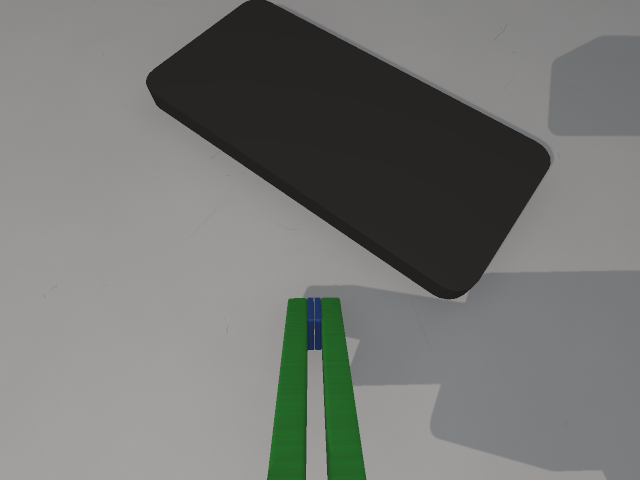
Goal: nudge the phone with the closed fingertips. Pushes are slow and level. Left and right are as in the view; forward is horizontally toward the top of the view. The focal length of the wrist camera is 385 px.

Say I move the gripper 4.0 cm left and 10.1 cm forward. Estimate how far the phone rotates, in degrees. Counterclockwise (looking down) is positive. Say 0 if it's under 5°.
-17

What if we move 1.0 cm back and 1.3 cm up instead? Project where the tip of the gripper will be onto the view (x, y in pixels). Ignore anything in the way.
(313, 333)

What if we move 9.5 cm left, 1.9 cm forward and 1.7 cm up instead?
(16, 237)
